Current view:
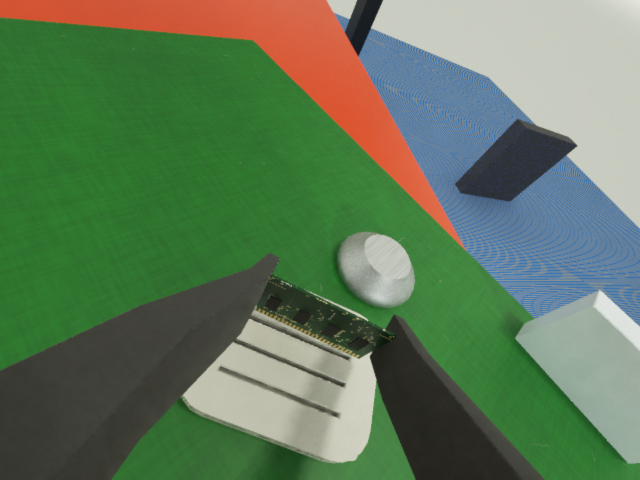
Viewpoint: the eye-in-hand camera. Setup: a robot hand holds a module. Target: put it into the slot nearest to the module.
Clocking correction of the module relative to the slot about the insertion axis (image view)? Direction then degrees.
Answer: CCW 2.3 deg
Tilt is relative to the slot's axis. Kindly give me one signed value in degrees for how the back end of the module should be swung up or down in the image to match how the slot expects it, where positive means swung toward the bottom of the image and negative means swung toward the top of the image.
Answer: -2.2°
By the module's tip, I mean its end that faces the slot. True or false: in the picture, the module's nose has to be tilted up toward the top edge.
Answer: False
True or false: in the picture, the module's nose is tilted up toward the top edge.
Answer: True
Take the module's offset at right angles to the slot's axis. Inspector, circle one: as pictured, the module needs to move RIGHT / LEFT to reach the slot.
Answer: Left
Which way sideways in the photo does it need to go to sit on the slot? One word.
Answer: left
